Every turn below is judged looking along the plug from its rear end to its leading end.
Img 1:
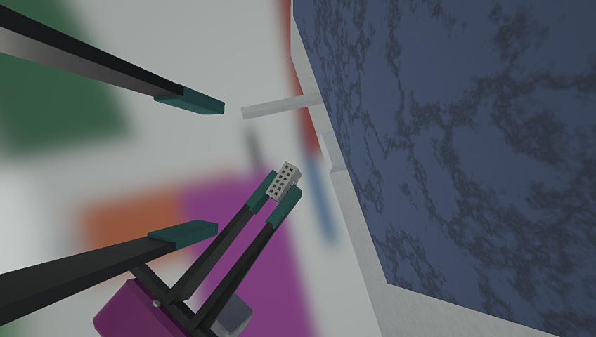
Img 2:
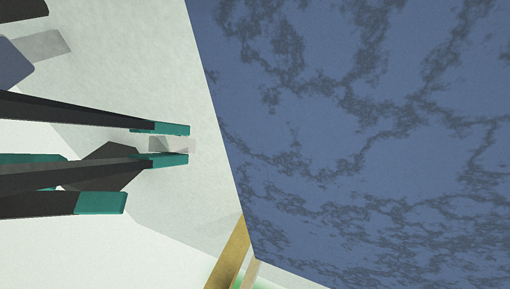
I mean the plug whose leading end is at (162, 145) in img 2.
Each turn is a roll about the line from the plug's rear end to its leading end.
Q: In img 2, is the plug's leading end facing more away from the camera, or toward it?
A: Away
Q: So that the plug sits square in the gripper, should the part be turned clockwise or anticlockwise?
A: Anticlockwise
